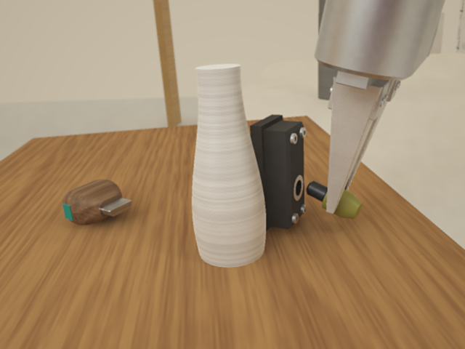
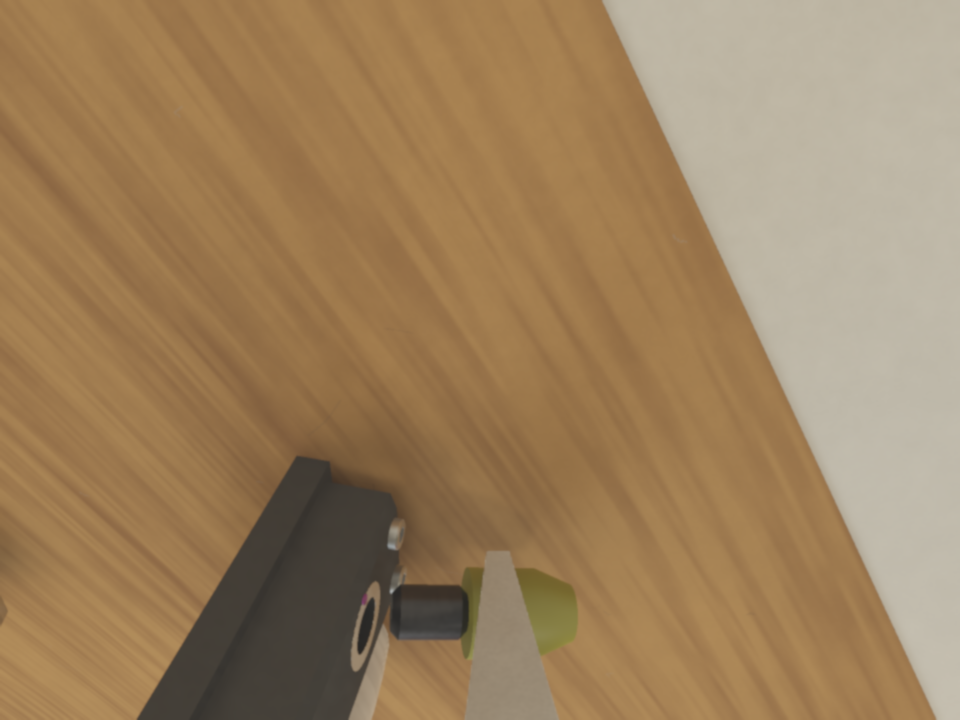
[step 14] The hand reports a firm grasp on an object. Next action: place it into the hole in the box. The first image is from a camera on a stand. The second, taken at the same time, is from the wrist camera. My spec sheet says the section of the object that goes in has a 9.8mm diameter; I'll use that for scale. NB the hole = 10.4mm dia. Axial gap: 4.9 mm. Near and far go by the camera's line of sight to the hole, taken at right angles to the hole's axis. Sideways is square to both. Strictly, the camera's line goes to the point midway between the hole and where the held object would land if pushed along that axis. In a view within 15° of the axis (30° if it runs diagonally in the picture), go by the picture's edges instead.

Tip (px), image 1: [308, 186]
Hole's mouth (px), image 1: [298, 187]
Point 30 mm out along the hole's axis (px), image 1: [345, 194]
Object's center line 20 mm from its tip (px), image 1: [337, 200]
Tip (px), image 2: [390, 611]
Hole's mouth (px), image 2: [366, 625]
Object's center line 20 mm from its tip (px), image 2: [497, 612]
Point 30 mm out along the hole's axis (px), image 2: [523, 658]
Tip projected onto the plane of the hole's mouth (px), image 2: [365, 606]
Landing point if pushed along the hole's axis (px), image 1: [301, 185]
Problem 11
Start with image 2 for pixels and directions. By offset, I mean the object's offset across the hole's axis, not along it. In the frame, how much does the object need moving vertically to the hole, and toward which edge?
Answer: 3.2 mm, toward the bottom edge
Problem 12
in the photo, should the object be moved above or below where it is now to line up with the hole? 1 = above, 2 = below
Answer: 2
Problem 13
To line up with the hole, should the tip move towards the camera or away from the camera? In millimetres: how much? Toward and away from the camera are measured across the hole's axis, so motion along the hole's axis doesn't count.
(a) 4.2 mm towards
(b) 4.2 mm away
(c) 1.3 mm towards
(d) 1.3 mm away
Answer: b
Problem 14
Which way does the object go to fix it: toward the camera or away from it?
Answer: Away from the camera, 4.2 mm.
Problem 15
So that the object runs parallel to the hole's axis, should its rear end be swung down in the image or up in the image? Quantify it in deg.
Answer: Down, 11 degrees
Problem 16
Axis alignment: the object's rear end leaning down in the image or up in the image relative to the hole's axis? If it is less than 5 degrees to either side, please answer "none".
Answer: Up
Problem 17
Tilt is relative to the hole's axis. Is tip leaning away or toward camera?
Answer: toward
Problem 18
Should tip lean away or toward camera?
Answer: away
